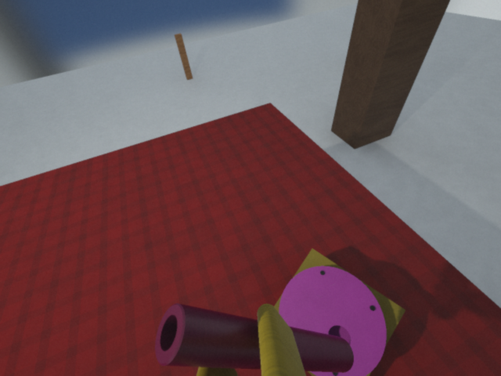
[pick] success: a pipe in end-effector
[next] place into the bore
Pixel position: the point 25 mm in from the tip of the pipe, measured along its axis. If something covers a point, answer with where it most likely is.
[320, 351]
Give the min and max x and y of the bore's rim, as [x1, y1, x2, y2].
[328, 325, 350, 350]
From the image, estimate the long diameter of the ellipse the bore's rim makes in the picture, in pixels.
27
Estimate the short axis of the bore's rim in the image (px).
21
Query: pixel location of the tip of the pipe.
[339, 353]
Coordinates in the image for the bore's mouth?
[339, 337]
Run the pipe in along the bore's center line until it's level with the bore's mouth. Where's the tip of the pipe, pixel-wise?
[337, 336]
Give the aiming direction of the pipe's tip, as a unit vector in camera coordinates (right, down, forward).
[0.72, 0.45, 0.53]
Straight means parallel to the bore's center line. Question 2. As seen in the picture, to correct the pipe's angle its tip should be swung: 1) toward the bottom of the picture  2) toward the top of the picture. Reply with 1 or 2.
2
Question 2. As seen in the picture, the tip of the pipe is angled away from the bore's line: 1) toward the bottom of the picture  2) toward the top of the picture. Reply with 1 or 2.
1
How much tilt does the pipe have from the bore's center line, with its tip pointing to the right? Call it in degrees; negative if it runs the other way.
27
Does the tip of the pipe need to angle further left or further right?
Further left
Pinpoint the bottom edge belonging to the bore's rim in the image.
[341, 350]
